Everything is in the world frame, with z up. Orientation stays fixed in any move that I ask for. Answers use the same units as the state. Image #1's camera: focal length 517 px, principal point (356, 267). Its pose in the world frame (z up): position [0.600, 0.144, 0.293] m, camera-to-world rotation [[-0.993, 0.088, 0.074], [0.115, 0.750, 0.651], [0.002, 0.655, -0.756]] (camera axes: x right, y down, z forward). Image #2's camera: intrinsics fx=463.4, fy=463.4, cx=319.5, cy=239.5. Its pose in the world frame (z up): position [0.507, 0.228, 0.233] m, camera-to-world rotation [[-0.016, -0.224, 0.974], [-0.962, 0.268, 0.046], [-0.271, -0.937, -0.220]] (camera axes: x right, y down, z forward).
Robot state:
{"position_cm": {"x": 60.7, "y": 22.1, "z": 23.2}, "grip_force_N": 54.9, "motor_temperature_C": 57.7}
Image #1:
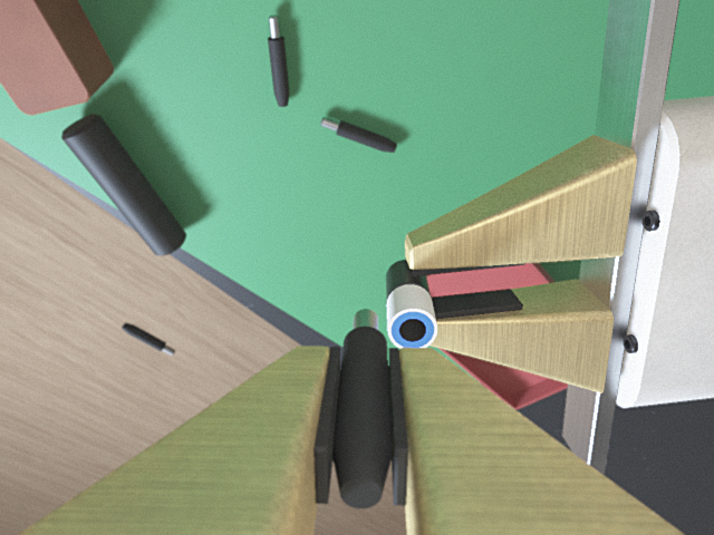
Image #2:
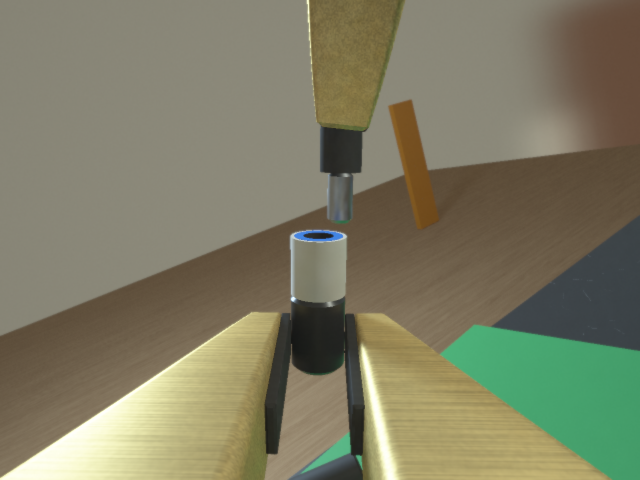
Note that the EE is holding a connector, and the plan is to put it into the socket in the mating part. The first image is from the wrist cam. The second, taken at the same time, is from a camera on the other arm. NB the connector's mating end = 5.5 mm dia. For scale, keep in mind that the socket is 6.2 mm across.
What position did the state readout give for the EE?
{"x": 60.7, "y": 22.1, "z": 23.2}
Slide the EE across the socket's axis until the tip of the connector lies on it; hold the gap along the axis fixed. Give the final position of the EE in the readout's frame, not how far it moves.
{"x": 59.7, "y": 22.6, "z": 23.3}
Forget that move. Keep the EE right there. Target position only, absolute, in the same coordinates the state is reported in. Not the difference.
{"x": 60.7, "y": 22.1, "z": 23.2}
